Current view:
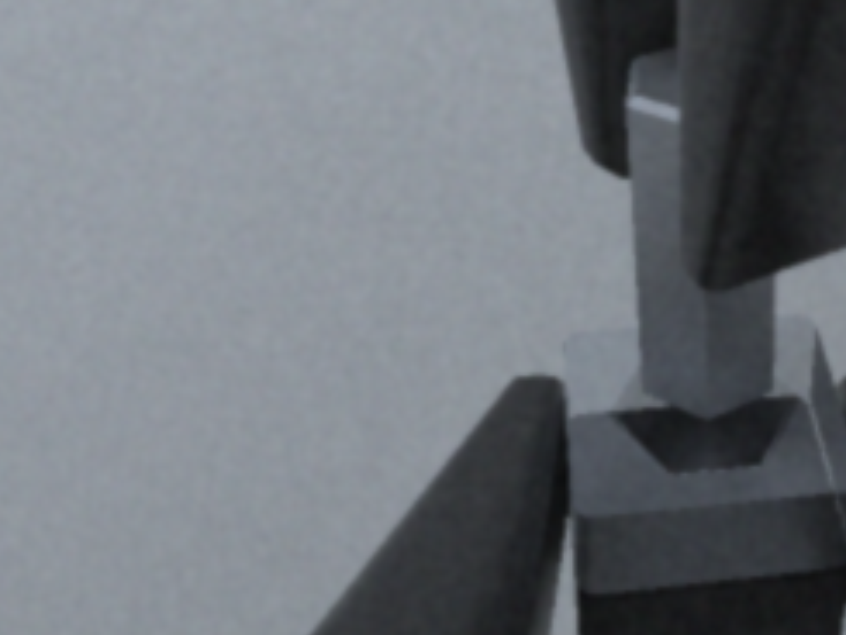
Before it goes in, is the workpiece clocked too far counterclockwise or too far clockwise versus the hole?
counterclockwise

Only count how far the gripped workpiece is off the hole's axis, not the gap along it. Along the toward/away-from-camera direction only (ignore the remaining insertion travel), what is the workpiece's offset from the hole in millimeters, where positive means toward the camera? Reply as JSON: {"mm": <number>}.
{"mm": -3}

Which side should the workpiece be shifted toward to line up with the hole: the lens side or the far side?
the lens side

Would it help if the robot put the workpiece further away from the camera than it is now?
No
